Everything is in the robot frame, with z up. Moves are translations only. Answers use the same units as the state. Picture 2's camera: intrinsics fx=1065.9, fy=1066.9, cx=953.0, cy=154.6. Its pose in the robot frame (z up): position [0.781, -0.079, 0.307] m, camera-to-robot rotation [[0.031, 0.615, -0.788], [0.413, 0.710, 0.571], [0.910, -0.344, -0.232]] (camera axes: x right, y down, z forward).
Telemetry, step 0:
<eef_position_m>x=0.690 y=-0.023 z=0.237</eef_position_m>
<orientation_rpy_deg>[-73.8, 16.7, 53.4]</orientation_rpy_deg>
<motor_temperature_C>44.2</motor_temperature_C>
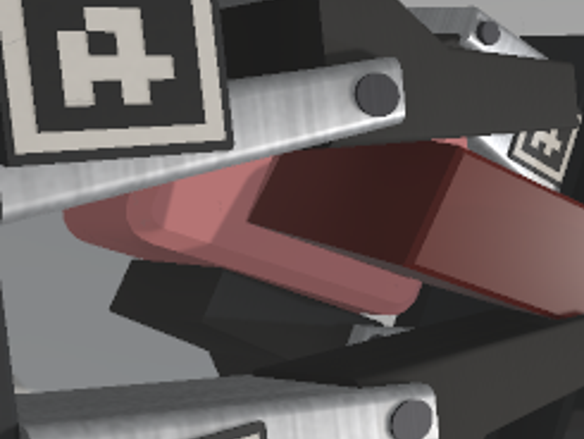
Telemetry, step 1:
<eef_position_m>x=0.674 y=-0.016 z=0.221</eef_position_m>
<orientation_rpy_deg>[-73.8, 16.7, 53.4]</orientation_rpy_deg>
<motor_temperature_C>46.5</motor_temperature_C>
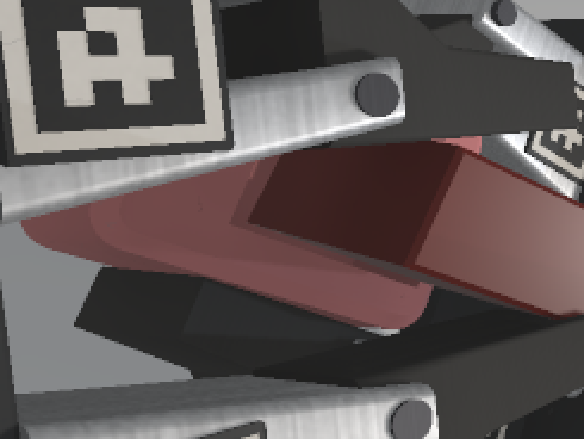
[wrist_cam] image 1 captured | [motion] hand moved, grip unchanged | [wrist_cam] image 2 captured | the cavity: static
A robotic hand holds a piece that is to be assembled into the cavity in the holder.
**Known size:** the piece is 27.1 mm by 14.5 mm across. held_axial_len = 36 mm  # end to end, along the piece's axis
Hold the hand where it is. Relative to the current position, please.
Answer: x=0.000 y=0.000 z=0.000
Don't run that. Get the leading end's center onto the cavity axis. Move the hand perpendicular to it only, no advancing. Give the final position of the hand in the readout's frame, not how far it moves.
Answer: x=0.674 y=-0.016 z=0.221
